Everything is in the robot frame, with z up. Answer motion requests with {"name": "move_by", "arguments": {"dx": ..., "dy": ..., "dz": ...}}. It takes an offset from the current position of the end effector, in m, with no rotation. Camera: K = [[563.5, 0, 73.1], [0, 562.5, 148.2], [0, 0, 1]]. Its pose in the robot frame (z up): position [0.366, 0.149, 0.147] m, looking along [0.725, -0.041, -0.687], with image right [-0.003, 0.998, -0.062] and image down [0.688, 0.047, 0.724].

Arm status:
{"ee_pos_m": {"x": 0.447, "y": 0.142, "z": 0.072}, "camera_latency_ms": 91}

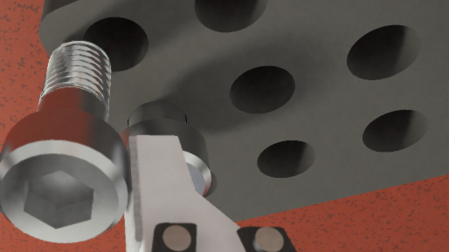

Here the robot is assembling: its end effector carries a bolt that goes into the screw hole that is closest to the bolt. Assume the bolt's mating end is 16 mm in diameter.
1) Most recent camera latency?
91 ms
